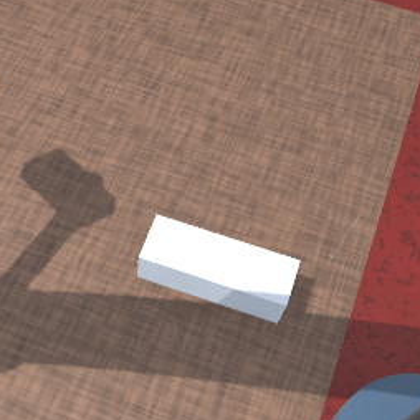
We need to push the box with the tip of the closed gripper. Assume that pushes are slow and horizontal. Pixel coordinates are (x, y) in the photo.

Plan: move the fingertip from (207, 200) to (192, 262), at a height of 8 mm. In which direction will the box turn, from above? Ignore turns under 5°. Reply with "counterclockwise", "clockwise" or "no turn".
counterclockwise
